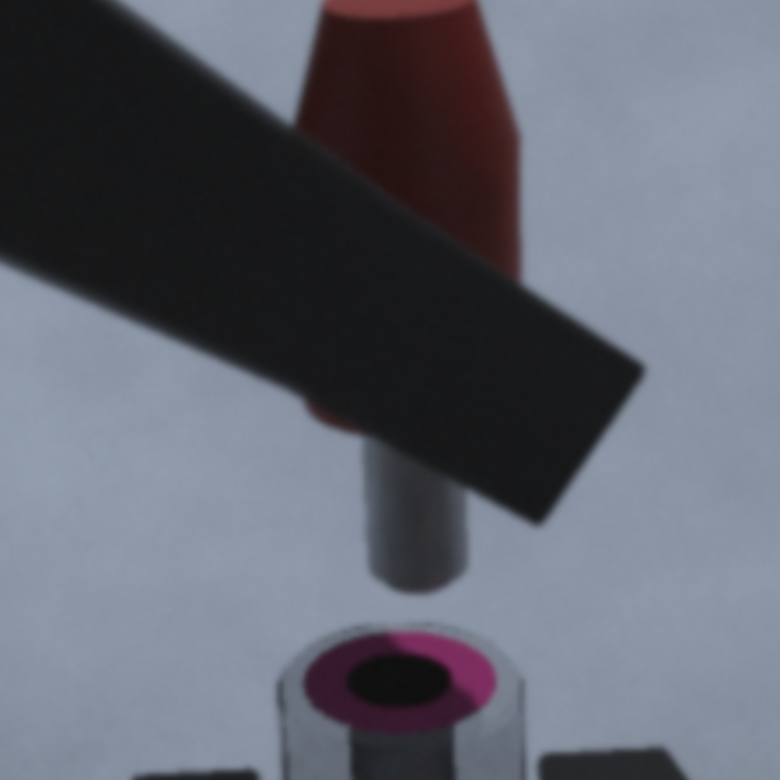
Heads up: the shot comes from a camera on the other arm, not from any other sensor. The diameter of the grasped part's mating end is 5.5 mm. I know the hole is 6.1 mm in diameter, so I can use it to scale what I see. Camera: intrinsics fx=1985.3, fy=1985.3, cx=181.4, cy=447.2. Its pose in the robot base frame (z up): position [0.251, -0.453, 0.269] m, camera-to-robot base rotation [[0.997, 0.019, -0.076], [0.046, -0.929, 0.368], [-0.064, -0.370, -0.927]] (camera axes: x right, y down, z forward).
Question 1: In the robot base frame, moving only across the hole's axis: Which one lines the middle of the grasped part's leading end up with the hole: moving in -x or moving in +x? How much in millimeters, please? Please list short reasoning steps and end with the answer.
Move right ≈ -1.3 mm, along [1.00, 0.04, 0.05]
Move away from the camera ≈ 0.6 mm, along [0.01, 0.73, -0.68]
x: -1.3 × 1.0 + 0.6 × 0.01 = -1.3 mm
So: -x, 1.3 mm

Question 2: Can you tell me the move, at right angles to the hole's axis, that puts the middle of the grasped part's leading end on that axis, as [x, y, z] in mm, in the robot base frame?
[-1.3, 0.4, -0.5]

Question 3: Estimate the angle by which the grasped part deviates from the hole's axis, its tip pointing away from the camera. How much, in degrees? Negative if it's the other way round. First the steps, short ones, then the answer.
If it were straight, the grasped part would be seen about 61° from end-on
It's seen about 61° from end-on
Its back end leans 61 - 61 = 0°
So: 0

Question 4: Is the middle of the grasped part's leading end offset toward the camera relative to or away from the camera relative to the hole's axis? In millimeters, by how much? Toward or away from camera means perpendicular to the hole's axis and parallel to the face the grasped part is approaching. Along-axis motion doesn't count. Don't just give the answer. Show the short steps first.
Tip at (418, 577), hole at (399, 680)
Gap along the axis ≈ 6.9 mm
Pushed straight in, it lands at (422, 685)
Its miss has a component of 5.4 px toward the camera
Scale that way ≈ 9.4 px/mm
Offset = 5.4 / 9.4 = 0.6 mm
So: toward, 0.6 mm

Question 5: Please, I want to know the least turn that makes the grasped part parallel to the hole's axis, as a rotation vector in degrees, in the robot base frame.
[0, 0, 0]

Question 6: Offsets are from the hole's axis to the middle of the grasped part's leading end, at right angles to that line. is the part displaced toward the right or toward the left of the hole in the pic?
toward the right

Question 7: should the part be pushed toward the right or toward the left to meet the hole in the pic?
toward the left
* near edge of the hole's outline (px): (400, 709)
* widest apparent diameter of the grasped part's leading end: 70 px
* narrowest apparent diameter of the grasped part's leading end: 34 px
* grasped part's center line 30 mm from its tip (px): (399, 35)
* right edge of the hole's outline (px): (453, 679)
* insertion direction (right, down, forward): [0.08, 0.90, 0.42]
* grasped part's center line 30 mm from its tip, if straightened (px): (399, 35)
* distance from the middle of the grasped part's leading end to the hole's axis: 1.4 mm
